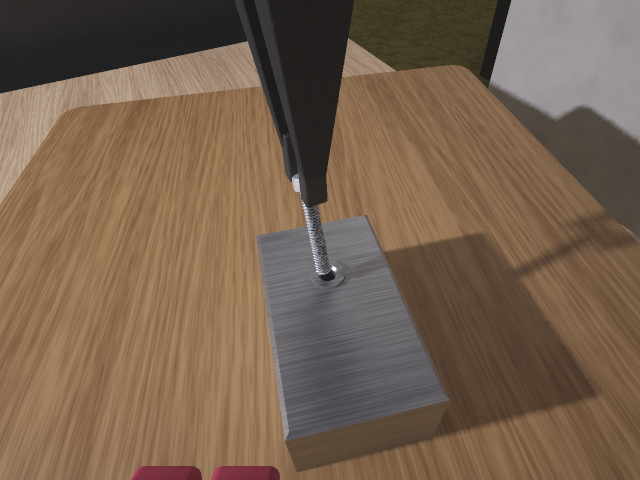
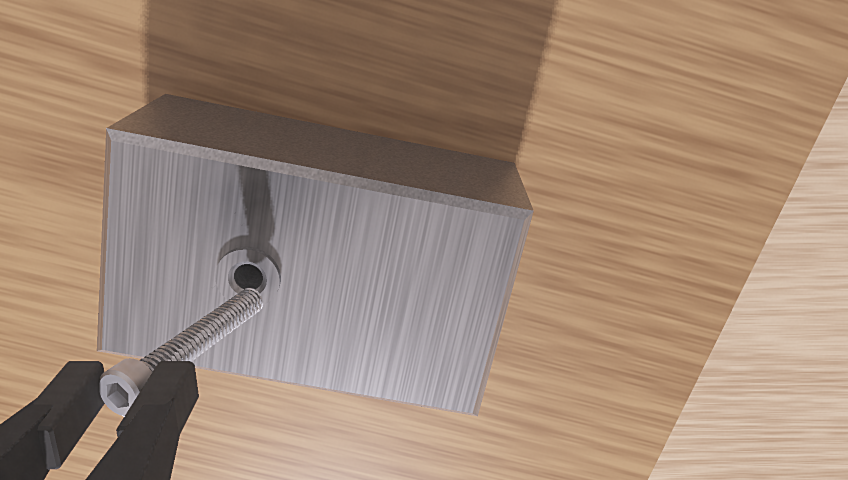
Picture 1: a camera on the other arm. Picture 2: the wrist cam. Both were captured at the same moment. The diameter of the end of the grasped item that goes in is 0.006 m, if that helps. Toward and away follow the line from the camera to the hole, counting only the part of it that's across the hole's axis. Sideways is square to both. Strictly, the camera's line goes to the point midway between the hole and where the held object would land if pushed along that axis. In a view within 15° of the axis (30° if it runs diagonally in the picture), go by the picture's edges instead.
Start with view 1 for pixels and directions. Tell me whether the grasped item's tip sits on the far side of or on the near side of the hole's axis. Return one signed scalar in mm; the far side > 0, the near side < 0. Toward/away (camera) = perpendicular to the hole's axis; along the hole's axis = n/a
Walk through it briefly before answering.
View 1: leading end at (323, 271), hole at (327, 273)
View 2: leading end at (252, 299), hole at (247, 279)
Let g be the gap along the axis, d the offset away from view 1's camera, and s the offset to the right in view 1
s ≈ -1.7 mm
In view 1 it looks 0.9 mm out along the axis: 0.63 g + 0.78 d + 0.01 s = 0.9
In view 2 it looks 3.1 mm across the axis (right is positive): -0.99 d - 0.15 s = 3.1
Solving: g = 5.0 mm, d = -2.9 mm
So: -2.9
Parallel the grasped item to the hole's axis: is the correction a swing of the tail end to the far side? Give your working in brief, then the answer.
If it were straight, the grasped item would be seen about 39° from end-on
It's seen about 60° from end-on
Its tail end leans 60 - 39 = 21° to the far side, so its leading end points to the near side
So: No
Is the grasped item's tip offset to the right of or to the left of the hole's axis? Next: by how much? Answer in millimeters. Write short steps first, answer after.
Leading end at (323, 271), hole at (327, 273)
Gap along the axis ≈ 5.1 mm
Pushed straight in, it lands at (324, 278)
Its miss has a component of 4.0 px left
Scale that way ≈ 2.37 px/mm
Offset = 4.0 / 2.37 = 1.7 mm
So: Left, 1.7 mm
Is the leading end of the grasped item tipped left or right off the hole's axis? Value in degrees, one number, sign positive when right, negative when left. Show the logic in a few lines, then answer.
Leading end at (323, 271)
20 mm back along its center line: (314, 227)
If it were straight, that would be at (321, 237)
The difference has a component of 5.9 px left
At about 2.63 px/mm, that's 5.9 / 2.63 = 2.2 mm
Its tail end leans asin(2.2 / 20) = 6° that way, so its leading end points right
So: 6
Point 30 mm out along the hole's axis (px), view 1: (324, 222)
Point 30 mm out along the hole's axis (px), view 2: (211, 346)
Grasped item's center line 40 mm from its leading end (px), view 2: (123, 391)
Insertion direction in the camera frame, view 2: [0.00, -0.37, 0.93]
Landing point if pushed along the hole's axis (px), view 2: (257, 289)
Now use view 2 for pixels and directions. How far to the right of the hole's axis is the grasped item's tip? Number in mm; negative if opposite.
3.1
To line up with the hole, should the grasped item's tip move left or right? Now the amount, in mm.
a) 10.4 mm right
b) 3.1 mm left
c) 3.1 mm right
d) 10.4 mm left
b
